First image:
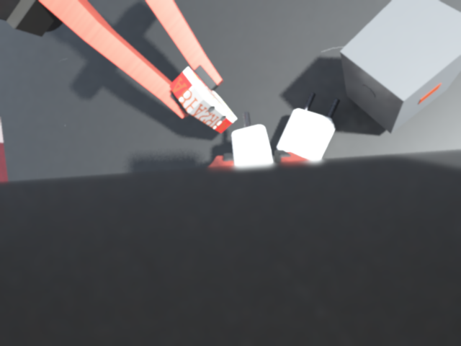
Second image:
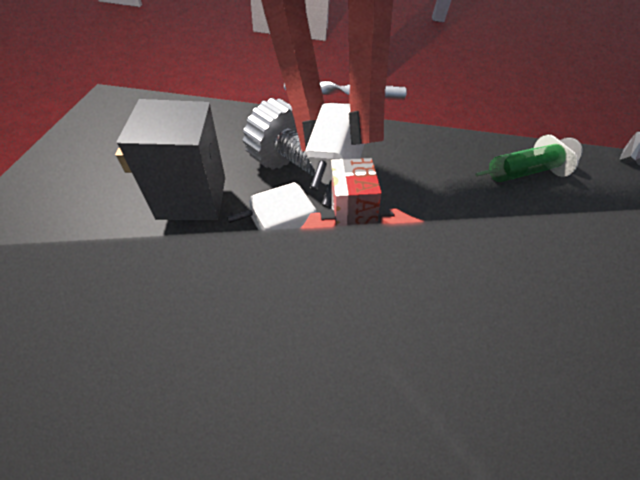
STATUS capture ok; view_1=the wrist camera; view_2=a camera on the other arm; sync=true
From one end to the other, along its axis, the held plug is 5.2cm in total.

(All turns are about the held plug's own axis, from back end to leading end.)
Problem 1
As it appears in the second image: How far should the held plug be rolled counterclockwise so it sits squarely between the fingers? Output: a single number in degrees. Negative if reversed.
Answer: 15

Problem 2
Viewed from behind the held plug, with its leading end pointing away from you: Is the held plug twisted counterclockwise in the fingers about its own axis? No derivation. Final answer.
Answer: Yes

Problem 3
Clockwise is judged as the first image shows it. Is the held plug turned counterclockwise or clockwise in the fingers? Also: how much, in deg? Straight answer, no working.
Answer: 15° counterclockwise
